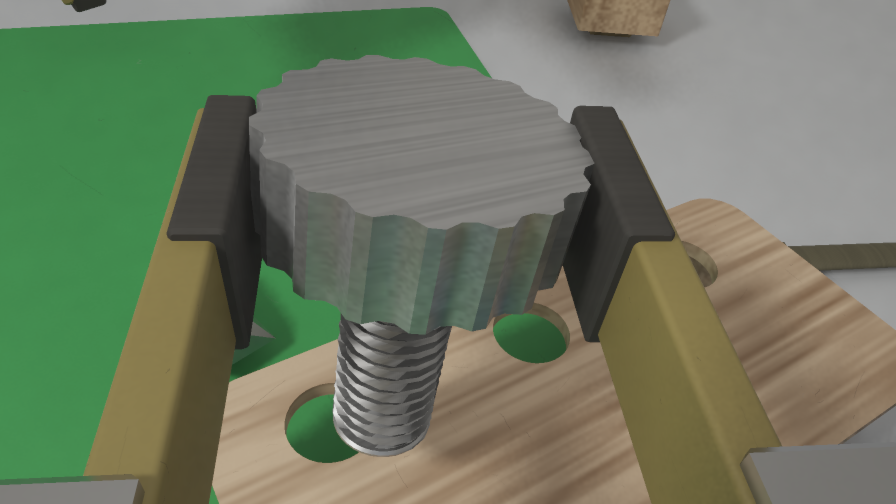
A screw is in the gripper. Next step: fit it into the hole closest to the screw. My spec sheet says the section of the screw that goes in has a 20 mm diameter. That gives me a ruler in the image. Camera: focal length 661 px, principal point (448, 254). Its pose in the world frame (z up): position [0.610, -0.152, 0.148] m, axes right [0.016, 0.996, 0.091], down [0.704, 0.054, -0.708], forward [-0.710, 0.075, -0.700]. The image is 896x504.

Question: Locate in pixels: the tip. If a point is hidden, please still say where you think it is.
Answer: (381, 417)
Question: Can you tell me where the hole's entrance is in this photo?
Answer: (330, 421)
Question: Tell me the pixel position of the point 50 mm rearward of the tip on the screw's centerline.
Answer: (413, 216)
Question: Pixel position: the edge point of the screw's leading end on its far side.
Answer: (378, 382)
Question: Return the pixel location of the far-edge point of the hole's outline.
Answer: (331, 383)
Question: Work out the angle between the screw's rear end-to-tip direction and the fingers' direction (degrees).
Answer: 96°
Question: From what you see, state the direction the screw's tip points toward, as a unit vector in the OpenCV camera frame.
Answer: [-0.16, 0.77, 0.61]
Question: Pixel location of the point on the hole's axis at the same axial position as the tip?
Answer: (327, 375)
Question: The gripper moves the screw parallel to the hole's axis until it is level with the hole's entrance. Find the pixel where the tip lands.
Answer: (379, 460)
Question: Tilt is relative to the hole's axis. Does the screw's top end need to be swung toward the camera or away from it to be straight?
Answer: The top end needs to be swung toward the camera.
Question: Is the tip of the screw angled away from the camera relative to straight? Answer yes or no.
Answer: no
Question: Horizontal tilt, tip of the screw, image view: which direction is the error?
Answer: Left
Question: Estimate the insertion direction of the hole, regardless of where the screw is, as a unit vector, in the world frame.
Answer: [0.00, 0.00, -1.00]
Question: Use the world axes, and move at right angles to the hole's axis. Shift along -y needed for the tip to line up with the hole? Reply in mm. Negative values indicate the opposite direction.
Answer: 11.6
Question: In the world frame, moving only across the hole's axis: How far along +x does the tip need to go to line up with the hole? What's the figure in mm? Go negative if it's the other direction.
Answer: -9.5
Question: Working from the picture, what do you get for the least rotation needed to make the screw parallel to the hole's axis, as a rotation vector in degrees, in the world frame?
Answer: [4, 6, 0]
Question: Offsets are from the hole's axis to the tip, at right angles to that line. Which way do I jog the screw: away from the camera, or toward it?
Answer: away
